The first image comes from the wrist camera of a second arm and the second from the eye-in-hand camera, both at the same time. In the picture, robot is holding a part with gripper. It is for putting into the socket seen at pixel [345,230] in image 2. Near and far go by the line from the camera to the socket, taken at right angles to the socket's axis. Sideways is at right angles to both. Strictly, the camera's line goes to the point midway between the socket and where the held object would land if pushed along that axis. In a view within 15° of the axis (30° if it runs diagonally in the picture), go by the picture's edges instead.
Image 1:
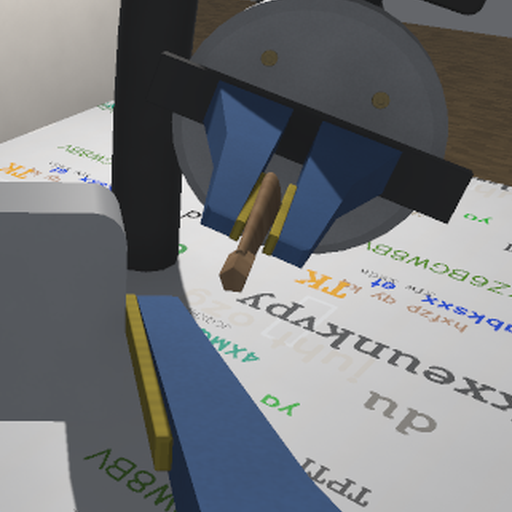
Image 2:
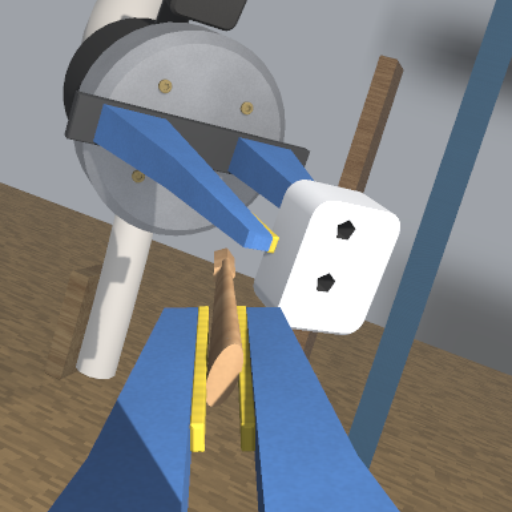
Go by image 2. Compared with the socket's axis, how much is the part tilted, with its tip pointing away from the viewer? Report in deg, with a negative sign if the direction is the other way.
18
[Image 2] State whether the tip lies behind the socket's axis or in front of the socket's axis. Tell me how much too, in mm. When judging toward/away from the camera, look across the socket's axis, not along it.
19.9 mm in front
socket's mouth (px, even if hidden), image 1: (60, 217)
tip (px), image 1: (232, 280)
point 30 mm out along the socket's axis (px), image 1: (60, 166)
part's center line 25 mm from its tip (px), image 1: (253, 233)
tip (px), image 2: (223, 257)
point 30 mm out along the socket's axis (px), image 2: (418, 288)
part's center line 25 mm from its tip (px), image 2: (223, 304)
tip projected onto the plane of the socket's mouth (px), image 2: (221, 255)
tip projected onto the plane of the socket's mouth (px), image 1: (233, 283)
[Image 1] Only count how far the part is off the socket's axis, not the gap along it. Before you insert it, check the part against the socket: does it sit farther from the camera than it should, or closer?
Farther
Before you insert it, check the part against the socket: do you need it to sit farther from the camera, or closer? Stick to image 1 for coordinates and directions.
Closer
